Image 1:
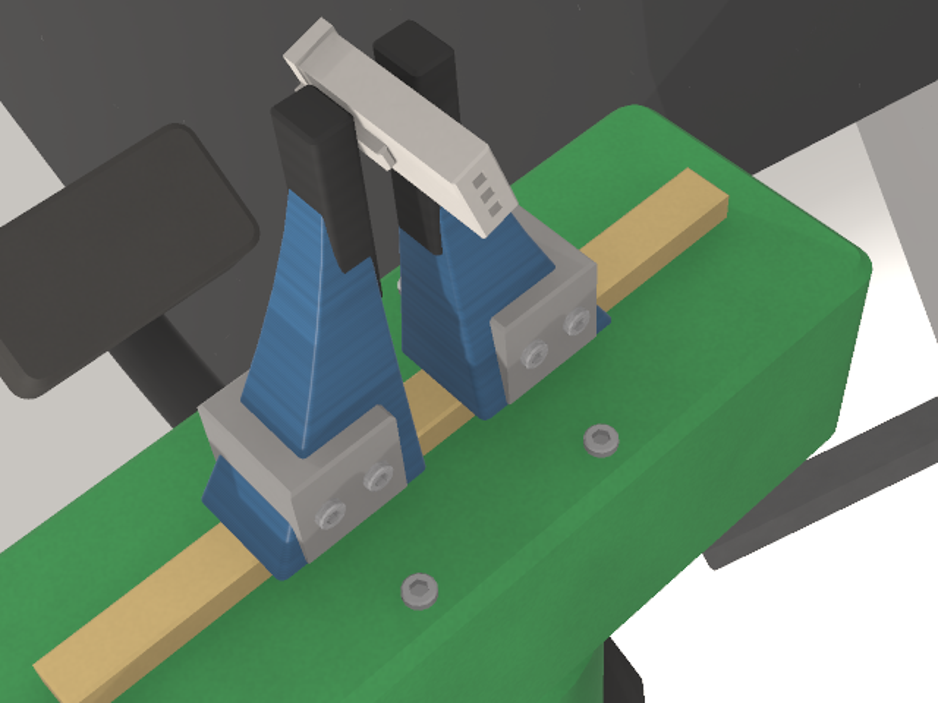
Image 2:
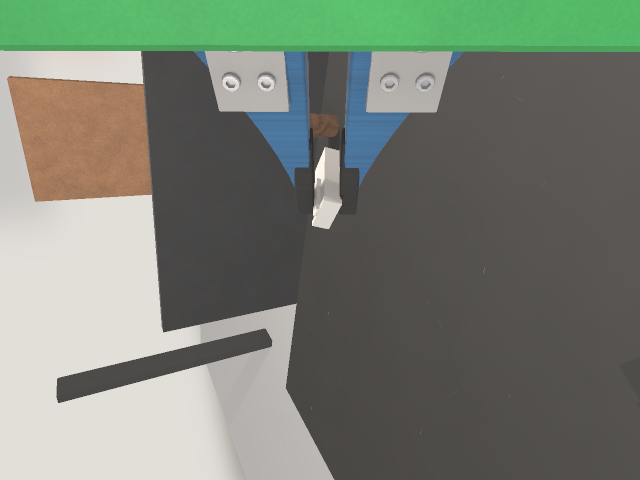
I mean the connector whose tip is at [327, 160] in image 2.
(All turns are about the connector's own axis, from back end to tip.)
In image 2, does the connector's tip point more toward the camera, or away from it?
Away

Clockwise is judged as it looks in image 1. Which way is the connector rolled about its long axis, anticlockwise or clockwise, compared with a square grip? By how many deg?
Anticlockwise, 18°

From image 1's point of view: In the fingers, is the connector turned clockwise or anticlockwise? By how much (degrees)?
Anticlockwise, 18°

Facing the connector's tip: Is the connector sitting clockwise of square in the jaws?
No
